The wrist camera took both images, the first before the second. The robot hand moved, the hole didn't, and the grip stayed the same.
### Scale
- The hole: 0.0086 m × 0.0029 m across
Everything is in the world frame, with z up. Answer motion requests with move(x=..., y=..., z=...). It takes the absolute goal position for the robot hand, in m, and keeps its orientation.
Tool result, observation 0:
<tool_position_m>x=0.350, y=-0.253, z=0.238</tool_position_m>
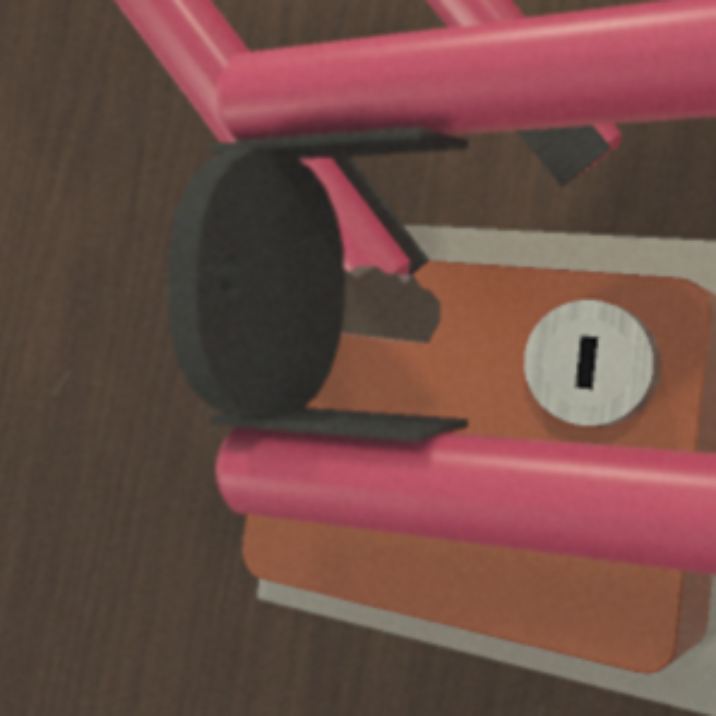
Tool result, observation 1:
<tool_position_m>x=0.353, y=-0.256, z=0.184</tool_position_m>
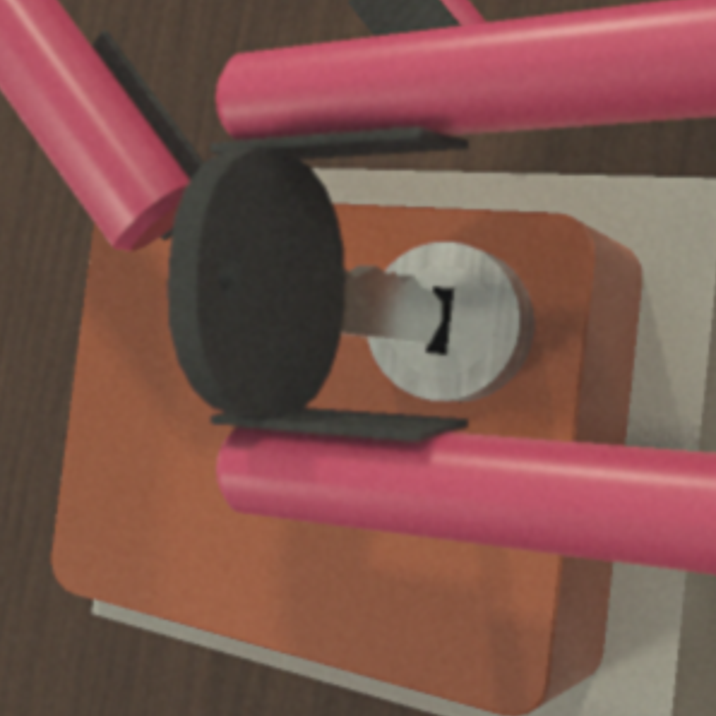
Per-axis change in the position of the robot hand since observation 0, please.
x=0.003, y=-0.003, z=-0.054

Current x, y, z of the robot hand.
x=0.353, y=-0.256, z=0.184
